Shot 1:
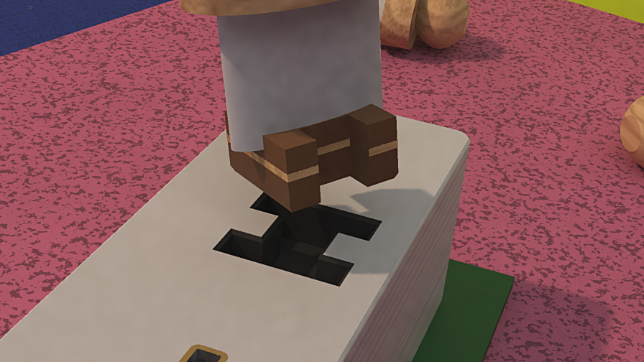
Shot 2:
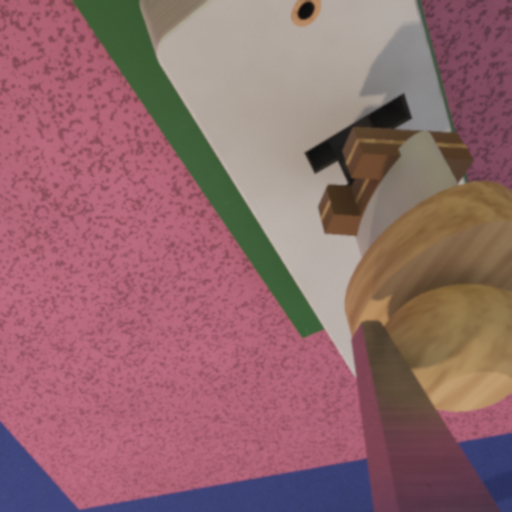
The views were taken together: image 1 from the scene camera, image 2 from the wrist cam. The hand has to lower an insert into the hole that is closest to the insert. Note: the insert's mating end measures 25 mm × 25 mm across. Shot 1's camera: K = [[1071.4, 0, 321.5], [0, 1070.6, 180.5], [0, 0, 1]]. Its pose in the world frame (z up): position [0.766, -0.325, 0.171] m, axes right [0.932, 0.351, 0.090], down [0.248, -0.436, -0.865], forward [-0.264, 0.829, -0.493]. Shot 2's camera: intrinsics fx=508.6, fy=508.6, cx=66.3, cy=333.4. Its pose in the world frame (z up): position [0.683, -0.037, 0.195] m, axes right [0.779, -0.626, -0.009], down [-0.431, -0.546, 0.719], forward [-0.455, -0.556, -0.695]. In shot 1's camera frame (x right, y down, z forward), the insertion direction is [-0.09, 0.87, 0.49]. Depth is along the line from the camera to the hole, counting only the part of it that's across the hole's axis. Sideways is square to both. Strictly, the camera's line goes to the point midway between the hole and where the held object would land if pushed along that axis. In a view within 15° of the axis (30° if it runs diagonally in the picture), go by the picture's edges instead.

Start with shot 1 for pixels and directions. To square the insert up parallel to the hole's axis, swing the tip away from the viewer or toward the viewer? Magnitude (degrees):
4° away

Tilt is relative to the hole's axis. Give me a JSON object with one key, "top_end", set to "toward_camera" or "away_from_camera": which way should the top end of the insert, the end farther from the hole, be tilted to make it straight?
{"top_end": "toward_camera"}

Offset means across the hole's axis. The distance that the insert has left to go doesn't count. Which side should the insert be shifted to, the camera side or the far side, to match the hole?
The camera side, 4 mm.

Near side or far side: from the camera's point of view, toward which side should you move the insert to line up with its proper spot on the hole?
Near side

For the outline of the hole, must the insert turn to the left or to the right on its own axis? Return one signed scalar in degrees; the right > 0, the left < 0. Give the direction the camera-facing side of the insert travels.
38

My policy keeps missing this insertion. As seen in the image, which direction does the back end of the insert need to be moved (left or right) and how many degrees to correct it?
Right, 9 degrees

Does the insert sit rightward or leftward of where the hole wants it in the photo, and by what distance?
Rightward, 1 mm

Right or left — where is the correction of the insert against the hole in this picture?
Left
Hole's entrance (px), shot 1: (300, 234)
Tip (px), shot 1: (313, 174)
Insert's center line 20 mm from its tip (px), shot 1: (306, 82)
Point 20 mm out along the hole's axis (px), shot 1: (308, 149)
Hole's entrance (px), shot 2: (366, 159)
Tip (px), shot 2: (380, 170)
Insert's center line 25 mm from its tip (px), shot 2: (404, 229)
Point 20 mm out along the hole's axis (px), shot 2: (396, 195)
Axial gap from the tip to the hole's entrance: 12 mm
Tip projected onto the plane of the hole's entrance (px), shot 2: (362, 148)
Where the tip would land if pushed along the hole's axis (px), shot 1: (308, 225)
